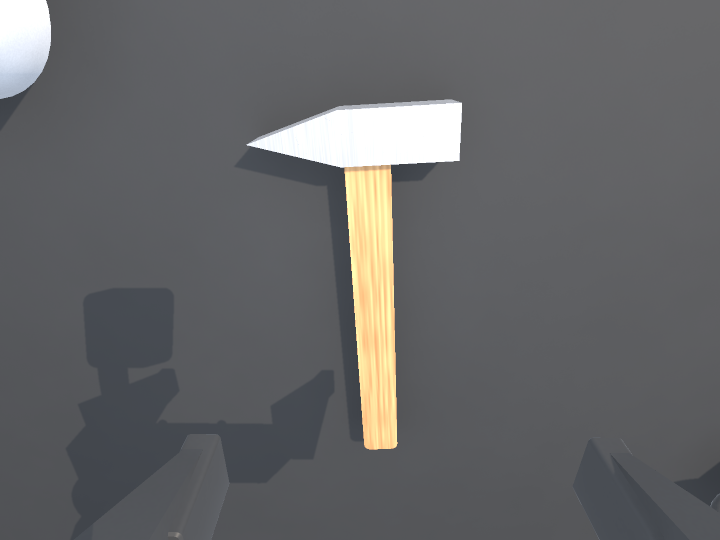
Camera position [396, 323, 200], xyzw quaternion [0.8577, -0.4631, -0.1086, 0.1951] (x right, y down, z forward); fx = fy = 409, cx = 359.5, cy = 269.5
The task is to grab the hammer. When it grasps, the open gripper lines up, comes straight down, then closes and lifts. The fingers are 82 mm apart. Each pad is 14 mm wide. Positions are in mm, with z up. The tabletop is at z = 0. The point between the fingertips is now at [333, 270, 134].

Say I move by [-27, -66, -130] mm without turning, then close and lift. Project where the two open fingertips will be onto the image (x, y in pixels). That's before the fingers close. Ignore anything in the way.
[376, 339] and [518, 340]

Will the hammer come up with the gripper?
No
